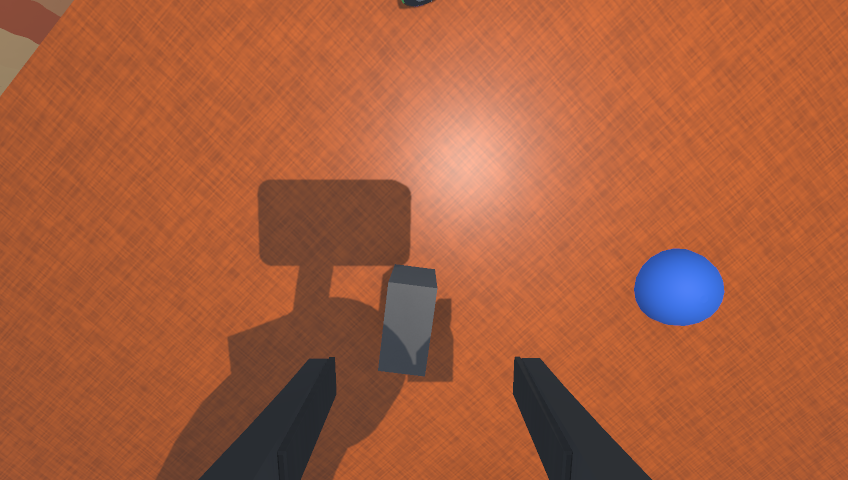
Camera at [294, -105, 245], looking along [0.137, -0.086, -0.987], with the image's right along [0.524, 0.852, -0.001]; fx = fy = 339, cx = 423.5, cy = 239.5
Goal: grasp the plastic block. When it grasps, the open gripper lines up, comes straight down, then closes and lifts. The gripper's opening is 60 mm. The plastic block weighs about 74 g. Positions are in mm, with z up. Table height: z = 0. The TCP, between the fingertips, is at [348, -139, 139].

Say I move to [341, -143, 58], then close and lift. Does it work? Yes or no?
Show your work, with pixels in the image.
Open fingertips: [359, 291] and [464, 291]
Their height above the table: 58 mm
Way in: clear.
Between the pads: nothing. They close 11 mm short of it.
Answer: No

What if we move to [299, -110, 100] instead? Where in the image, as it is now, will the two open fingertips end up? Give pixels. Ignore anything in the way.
[350, 201] and [491, 201]

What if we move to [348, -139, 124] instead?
[346, 353] and [503, 353]

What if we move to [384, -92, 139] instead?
[509, 392] and [685, 392]

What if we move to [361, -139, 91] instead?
[377, 341] and [501, 341]

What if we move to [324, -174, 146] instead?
[196, 383] and [384, 382]

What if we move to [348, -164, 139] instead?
[274, 410] and [448, 410]

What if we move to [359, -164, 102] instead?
[323, 375] and [454, 375]

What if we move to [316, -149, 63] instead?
[322, 261] and [431, 261]
